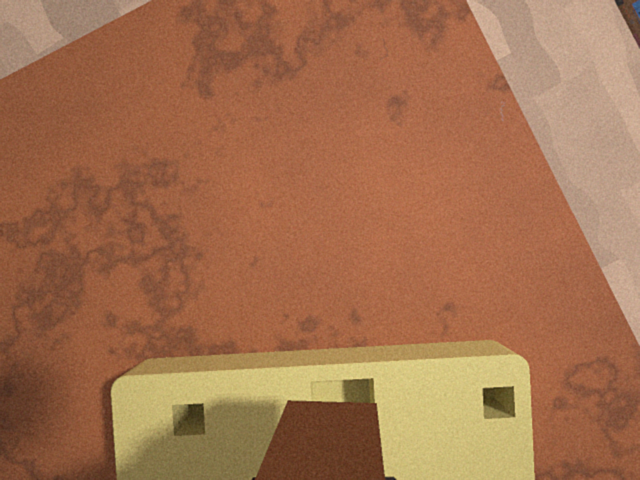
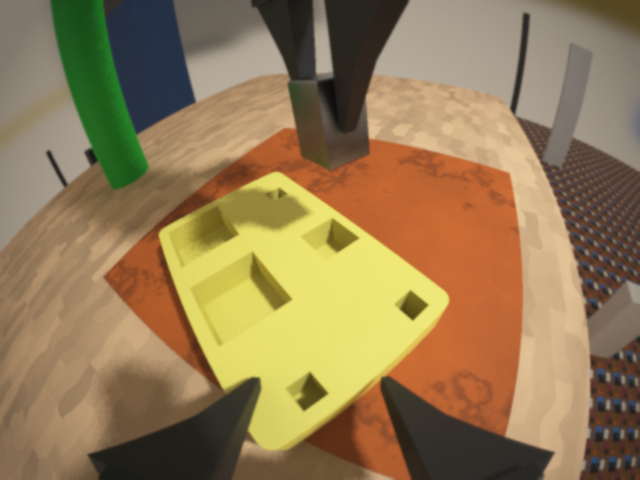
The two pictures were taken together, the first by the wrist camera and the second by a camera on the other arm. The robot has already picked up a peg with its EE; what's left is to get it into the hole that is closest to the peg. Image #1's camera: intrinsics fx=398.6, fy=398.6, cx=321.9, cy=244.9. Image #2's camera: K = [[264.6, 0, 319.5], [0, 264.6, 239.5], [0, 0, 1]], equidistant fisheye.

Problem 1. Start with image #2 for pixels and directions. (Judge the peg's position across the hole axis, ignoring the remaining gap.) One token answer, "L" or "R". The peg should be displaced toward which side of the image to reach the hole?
L
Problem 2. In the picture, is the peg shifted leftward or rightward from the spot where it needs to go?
It's shifted rightward.
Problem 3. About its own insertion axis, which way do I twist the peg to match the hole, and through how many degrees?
Counterclockwise, through 2.9 degrees.
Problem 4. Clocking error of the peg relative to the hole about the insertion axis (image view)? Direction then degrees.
CW 2.9 deg
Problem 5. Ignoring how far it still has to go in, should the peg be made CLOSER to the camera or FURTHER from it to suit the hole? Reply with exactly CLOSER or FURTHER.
CLOSER
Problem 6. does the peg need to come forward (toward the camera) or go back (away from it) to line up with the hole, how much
forward, 10.0 mm
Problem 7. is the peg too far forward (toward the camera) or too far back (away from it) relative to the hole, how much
too far back, 10.0 mm
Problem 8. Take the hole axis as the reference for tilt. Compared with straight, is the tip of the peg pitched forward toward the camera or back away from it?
The tip is pitched forward toward the camera.
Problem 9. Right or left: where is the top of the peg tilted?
left
